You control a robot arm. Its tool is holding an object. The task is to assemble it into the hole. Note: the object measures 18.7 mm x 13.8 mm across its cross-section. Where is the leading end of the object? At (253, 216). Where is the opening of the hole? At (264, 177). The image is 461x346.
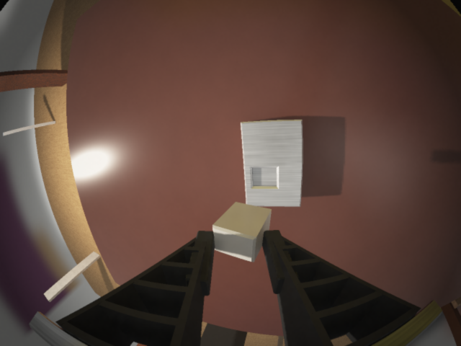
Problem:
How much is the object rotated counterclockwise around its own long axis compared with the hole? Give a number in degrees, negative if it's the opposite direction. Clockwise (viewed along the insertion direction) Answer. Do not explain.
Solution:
-5
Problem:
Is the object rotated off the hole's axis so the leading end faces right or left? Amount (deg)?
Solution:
right, 11 degrees
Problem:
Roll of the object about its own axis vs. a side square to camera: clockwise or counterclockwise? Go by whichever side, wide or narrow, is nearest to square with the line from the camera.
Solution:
counterclockwise
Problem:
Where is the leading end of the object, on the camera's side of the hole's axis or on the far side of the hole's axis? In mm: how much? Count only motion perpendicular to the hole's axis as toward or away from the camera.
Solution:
camera's side, 5.2 mm
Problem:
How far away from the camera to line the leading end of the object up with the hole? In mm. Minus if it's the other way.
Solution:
5.2
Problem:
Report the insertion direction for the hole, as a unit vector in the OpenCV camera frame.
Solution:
[0.25, -0.32, 0.91]
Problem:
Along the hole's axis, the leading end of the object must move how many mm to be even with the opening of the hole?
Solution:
Hard to tell from this far: roughly 69 to 86 mm. A closer look would settle it.
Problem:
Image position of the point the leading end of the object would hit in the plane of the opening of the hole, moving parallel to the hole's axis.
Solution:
(264, 172)
